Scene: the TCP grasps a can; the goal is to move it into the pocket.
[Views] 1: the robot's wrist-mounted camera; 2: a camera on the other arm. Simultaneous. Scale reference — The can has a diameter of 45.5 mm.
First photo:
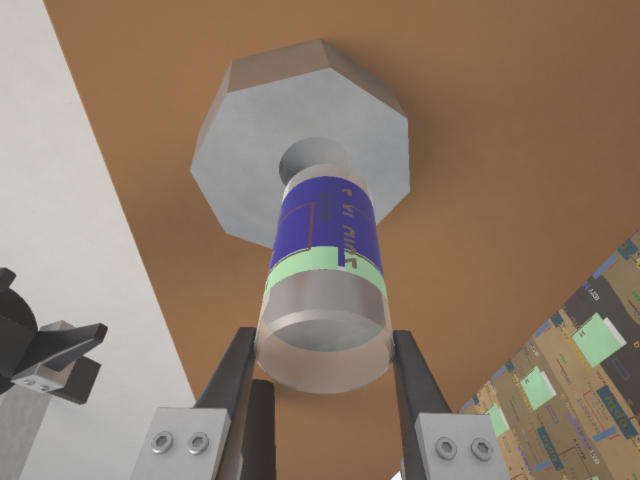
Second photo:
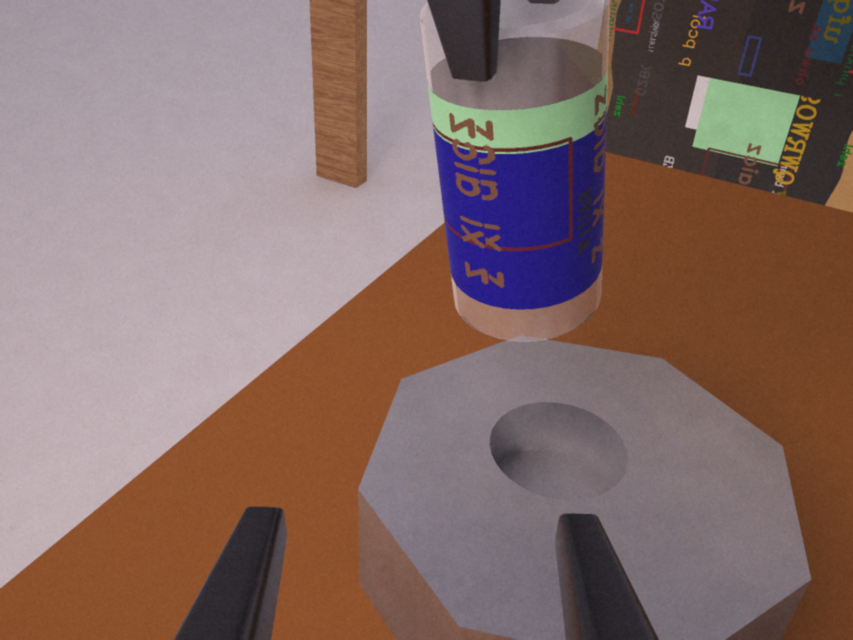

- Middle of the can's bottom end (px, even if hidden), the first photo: (327, 202)
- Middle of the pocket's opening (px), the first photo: (315, 169)
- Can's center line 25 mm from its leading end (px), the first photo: (326, 231)
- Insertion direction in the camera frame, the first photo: [-0.12, -0.71, 0.69]
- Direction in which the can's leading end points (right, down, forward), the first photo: [0.01, -0.63, 0.77]
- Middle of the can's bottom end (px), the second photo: (526, 297)
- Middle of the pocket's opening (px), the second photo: (558, 447)
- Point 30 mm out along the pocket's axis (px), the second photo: (571, 380)
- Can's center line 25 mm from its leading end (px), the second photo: (523, 231)
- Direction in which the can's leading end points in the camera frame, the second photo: [0.12, 0.77, 0.63]
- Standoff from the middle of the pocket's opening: 55.8 mm
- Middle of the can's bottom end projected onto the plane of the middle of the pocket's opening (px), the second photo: (508, 428)
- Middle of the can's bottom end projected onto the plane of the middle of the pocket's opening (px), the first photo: (316, 144)

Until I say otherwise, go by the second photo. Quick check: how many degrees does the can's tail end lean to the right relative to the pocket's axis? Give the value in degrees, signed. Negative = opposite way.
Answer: -8

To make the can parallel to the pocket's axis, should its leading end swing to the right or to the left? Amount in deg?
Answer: 8 deg left

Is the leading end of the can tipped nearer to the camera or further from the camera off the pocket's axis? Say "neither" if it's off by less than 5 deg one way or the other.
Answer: Further

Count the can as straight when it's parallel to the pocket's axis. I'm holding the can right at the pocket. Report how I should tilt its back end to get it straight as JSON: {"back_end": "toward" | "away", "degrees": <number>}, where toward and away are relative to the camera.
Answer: {"back_end": "away", "degrees": 6}

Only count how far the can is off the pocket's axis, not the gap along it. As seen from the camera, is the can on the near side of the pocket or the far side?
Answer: far

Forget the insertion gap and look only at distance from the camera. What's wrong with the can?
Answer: Too far from the camera.

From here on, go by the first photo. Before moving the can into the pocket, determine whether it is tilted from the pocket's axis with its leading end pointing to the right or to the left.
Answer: Right
